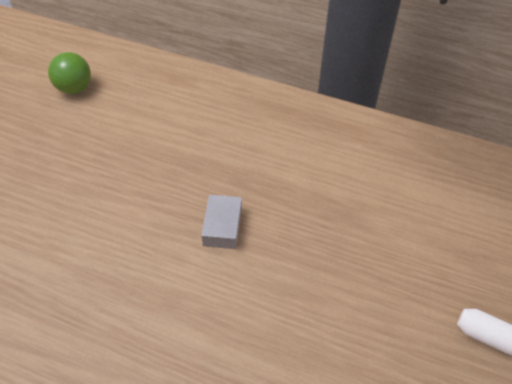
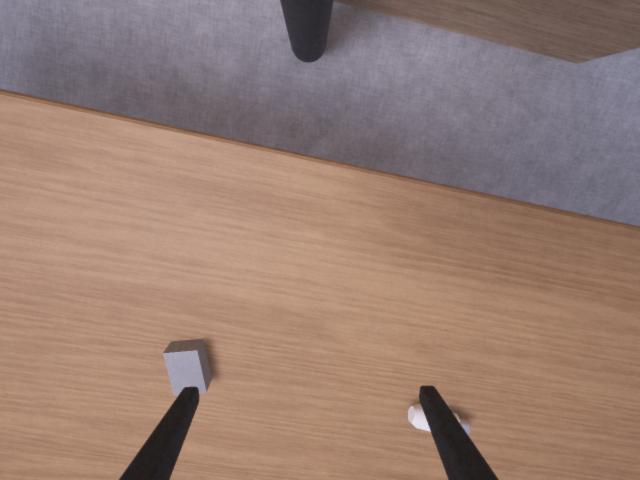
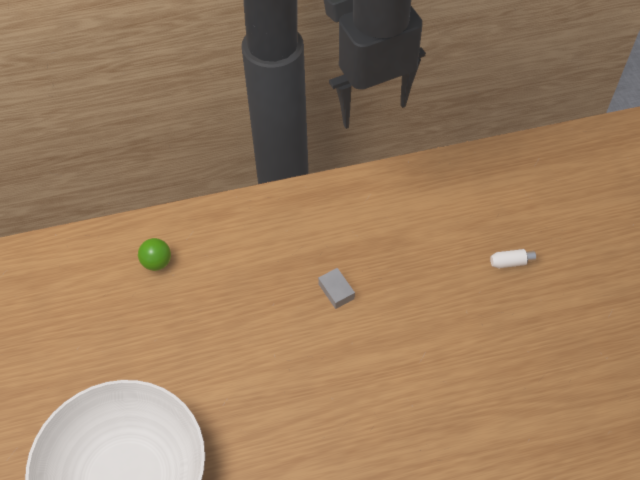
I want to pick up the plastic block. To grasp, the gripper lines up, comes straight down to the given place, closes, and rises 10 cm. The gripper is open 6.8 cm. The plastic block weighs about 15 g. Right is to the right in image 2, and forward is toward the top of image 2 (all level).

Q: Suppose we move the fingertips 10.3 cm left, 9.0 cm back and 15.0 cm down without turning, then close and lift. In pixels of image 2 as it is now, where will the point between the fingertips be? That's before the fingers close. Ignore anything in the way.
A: [182, 351]

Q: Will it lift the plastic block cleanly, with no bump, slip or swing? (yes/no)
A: yes

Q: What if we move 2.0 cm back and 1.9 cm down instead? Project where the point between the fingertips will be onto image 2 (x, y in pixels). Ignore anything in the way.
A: [310, 399]

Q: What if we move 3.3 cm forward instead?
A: [309, 297]

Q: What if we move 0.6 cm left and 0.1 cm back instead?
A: [290, 395]
